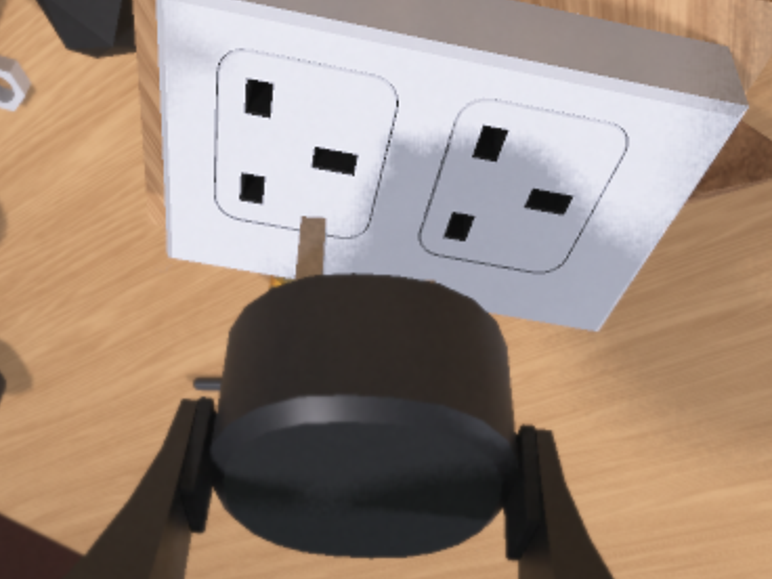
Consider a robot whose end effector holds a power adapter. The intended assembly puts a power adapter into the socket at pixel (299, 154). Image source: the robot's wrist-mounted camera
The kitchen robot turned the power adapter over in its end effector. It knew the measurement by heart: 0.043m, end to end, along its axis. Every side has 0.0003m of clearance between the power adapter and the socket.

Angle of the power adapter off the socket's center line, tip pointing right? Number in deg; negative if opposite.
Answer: -2

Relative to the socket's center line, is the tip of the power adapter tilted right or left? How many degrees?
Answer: 2 deg left

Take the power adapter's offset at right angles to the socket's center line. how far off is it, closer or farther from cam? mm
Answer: closer, 8.1 mm

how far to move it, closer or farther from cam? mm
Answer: farther, 8.1 mm

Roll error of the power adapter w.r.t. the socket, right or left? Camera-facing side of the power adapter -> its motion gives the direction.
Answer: left

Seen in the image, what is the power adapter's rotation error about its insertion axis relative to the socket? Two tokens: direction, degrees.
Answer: anticlockwise 7

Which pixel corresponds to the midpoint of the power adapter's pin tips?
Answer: (367, 282)

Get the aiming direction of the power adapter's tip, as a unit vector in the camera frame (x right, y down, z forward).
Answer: [0.04, -0.85, 0.53]

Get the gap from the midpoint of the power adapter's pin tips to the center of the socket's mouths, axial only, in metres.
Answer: 0.0428

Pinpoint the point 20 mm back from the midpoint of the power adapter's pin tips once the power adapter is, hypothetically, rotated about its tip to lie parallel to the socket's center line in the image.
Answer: (360, 372)

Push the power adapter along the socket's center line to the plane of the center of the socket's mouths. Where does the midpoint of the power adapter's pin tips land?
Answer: (379, 132)
